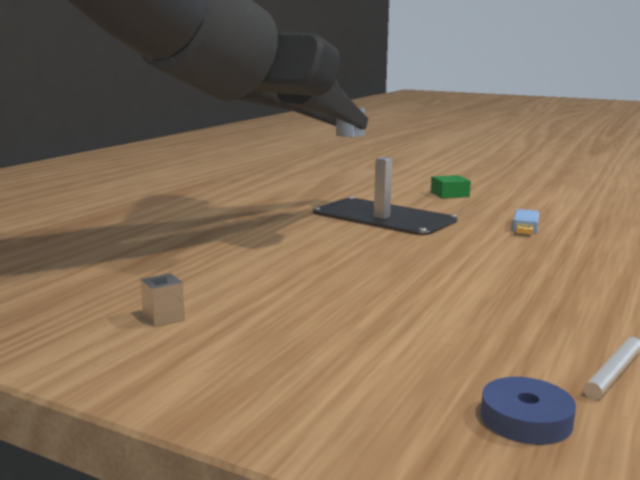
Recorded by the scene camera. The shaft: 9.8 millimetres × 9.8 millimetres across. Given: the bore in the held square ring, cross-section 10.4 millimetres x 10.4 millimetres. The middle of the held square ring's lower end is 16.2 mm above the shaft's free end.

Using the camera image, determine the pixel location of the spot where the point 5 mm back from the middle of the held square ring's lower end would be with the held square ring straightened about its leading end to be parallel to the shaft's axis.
(350, 129)
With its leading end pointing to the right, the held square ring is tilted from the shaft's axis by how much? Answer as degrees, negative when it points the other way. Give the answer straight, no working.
2
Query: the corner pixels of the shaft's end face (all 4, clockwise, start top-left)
(376, 158), (382, 157), (391, 158), (385, 159)
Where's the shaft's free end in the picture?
(383, 158)
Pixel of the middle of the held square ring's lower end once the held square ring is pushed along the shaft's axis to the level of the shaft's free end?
(350, 155)
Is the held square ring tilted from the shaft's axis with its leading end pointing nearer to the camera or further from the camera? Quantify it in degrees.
2° nearer
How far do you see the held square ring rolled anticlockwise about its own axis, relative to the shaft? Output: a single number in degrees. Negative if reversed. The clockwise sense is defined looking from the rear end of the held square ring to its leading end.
0
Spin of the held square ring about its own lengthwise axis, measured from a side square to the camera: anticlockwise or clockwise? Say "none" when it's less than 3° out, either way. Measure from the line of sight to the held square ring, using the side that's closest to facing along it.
clockwise
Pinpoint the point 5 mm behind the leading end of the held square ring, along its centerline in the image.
(350, 129)
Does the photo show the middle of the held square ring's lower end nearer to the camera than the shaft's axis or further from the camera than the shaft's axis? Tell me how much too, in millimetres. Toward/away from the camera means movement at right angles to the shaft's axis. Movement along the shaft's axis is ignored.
Can't tell exactly from this view: somewhere between 1 mm further and 20 mm further. A closer look or another angle would help.
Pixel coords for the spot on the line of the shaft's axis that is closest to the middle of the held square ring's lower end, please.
(384, 138)
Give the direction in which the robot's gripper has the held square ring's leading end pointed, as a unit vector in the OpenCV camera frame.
[0.02, 0.97, 0.25]
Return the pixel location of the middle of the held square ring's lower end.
(350, 135)
